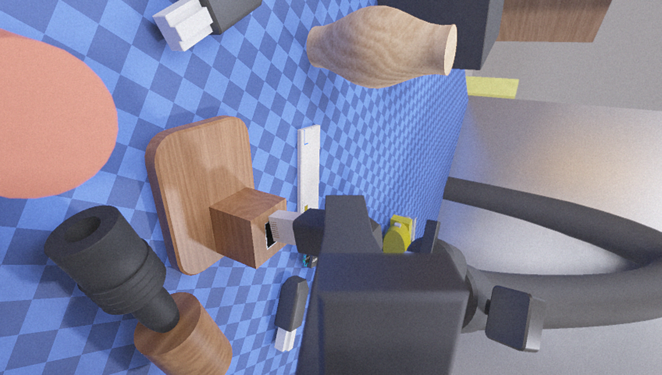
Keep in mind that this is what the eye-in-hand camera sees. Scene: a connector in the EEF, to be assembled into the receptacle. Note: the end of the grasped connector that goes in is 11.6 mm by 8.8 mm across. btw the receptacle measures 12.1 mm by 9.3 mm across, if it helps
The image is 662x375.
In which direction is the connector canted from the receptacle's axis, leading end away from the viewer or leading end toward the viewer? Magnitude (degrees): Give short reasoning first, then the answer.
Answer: If it were straight, the connector would be seen about 56° from end-on
It's seen about 50° from end-on
Its back end leans 56 - 50 = 6° toward the viewer, so its leading end points away from the viewer
Answer: Away, 6 degrees
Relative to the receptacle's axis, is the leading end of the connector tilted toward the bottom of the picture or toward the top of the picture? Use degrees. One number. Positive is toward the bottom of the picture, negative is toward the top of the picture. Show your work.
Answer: Leading end at (275, 225)
20 mm back along its center line: (314, 231)
If it were straight, that would be at (315, 238)
The difference has a component of 6.1 px toward the top of the picture
At about 2.56 px/mm, that's 6.1 / 2.56 = 2.4 mm
Its back end leans asin(2.4 / 20) = 7° that way, so its leading end points toward the bottom of the picture
Answer: 7
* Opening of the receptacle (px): (271, 232)
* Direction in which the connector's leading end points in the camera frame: [-0.85, -0.06, 0.52]
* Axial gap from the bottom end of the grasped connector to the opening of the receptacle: 1.0 mm
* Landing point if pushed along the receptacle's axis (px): (273, 224)
